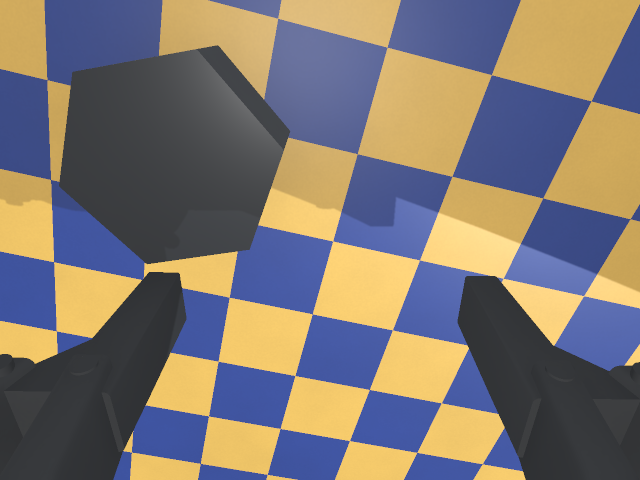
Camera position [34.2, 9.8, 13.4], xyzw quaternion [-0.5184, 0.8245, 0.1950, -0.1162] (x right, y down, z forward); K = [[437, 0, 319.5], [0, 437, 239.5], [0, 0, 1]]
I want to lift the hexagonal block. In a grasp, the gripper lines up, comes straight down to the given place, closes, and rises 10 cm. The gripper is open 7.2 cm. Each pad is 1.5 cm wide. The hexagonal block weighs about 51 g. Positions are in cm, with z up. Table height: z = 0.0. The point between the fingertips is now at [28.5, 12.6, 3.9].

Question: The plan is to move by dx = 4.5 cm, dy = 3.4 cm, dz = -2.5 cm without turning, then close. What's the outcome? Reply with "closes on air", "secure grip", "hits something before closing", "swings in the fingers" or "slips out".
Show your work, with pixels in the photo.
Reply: Open fingertips: [21, 170] and [272, 173]
Their height above the table: 1.4 cm
Way in: a finger hits the hexagonal block at [268, 156].
Answer: hits something before closing

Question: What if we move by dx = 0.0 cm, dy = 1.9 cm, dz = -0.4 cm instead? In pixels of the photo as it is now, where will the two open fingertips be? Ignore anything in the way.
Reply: [129, 313] and [388, 316]

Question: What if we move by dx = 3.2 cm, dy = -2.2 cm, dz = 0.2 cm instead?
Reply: [180, 153] and [514, 156]

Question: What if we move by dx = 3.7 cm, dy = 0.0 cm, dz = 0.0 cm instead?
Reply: [92, 173] and [410, 176]

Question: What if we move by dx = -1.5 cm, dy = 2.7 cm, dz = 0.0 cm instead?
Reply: [134, 371] and [386, 374]
